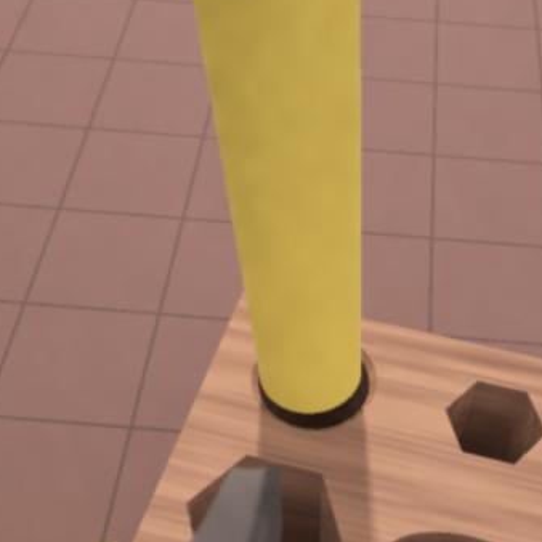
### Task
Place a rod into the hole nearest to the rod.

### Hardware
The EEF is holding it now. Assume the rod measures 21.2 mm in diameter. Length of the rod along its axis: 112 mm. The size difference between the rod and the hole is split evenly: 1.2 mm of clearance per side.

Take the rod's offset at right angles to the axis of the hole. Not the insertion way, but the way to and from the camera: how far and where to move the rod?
0.6 mm closer to the camera

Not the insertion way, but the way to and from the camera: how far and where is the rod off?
0.6 mm too far from the camera

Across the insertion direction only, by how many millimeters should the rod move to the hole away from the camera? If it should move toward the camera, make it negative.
-0.6 mm

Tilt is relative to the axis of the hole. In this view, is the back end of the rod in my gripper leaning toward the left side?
Yes

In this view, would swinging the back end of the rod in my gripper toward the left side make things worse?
Yes

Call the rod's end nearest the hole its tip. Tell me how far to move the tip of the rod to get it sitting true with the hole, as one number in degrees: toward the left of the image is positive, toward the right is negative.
3.2°

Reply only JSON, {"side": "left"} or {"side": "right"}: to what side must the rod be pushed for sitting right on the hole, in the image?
{"side": "right"}

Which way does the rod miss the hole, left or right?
left
